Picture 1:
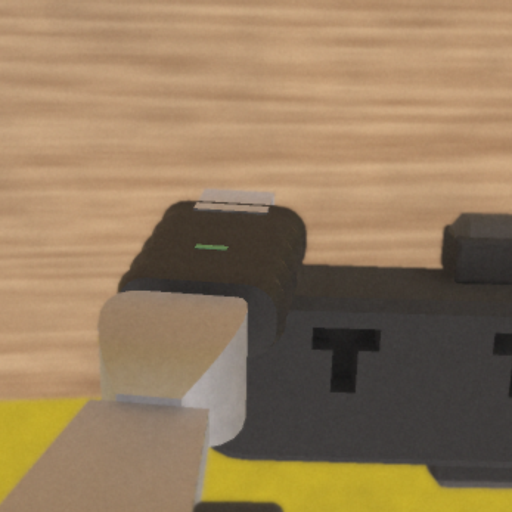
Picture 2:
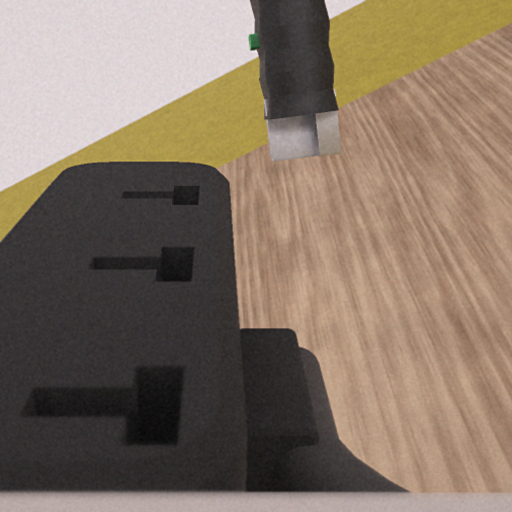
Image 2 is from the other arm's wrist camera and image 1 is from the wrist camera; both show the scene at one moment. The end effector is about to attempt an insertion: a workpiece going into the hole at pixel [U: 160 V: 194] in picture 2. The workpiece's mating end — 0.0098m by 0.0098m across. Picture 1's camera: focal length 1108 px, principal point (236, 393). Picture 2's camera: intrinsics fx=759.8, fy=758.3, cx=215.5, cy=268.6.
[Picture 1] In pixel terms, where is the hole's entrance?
(344, 361)
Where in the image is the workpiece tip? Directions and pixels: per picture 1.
(239, 223)
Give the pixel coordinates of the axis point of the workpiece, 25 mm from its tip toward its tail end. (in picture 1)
(209, 289)
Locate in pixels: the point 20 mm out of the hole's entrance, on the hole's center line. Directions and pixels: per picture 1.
(359, 409)
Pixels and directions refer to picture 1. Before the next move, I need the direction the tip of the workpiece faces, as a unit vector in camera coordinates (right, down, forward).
[0.15, -0.46, 0.88]
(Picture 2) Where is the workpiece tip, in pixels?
(304, 156)
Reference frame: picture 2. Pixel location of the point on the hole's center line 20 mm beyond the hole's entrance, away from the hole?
(156, 37)
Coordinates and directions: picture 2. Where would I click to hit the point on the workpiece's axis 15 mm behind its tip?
(292, 55)
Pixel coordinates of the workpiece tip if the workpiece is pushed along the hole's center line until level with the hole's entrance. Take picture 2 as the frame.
(303, 167)
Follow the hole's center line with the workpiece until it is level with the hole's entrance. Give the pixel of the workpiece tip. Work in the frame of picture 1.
(239, 220)
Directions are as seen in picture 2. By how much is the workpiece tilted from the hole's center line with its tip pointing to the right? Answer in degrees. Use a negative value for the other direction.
8
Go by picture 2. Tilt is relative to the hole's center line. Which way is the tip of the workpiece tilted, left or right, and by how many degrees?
Right, 8 degrees
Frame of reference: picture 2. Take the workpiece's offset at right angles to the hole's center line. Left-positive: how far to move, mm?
20.2 mm
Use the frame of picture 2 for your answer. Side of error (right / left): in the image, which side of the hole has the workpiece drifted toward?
Right
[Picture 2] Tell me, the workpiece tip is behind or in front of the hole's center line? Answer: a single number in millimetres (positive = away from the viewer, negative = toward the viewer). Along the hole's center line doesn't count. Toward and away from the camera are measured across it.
17.0
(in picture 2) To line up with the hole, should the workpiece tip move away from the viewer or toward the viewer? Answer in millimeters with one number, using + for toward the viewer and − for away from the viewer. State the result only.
17.0
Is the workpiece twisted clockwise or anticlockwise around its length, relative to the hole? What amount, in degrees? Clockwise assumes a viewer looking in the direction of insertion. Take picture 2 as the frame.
1° anticlockwise
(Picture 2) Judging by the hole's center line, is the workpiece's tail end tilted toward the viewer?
no
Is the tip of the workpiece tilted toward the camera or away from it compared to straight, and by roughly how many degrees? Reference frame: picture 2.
Toward the camera, 9°
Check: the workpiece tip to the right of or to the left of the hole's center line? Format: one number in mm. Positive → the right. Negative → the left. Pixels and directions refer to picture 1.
-10.9
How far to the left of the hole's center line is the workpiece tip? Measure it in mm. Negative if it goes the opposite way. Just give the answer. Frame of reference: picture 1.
10.9
